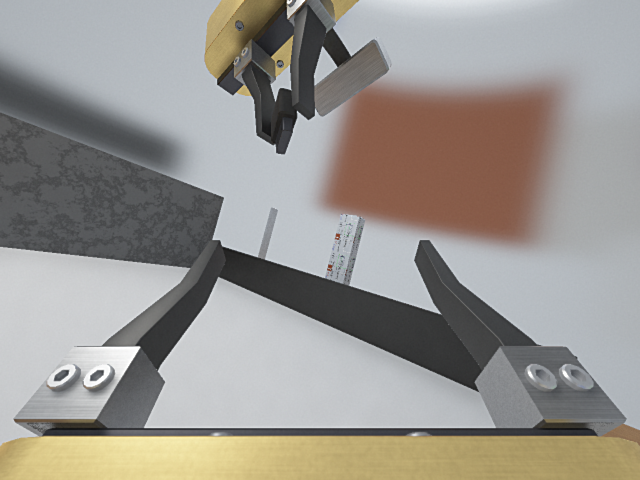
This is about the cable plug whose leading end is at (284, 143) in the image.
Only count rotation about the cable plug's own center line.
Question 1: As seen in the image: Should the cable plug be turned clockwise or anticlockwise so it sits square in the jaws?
Clockwise
